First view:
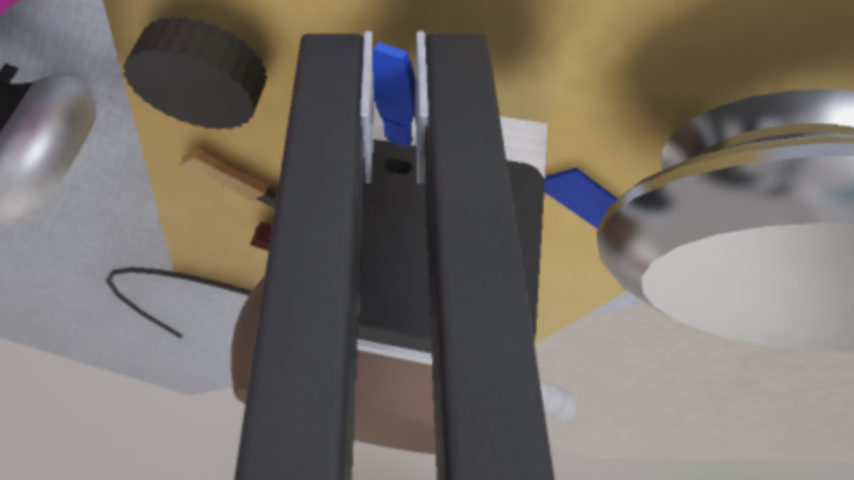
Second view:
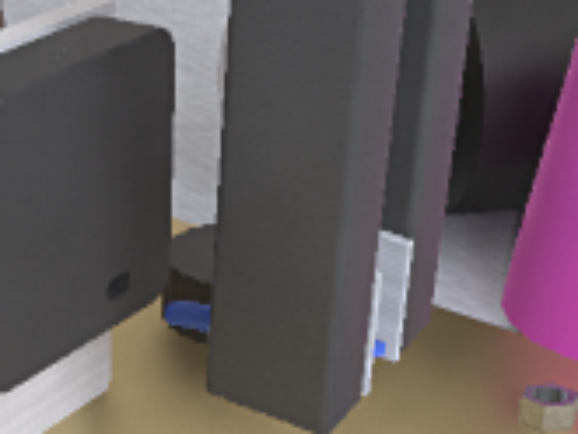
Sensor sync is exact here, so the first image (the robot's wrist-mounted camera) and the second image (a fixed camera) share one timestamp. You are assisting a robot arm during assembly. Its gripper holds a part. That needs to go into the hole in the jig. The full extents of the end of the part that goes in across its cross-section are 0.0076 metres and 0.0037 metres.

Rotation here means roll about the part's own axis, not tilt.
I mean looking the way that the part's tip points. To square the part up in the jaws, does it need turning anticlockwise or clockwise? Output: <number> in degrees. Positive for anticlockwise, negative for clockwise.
25

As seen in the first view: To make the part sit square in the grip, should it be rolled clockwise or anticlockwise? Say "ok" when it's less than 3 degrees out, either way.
Anticlockwise

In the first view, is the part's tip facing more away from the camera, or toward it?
Away

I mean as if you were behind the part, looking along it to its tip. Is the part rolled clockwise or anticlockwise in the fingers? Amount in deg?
Clockwise, 25 degrees
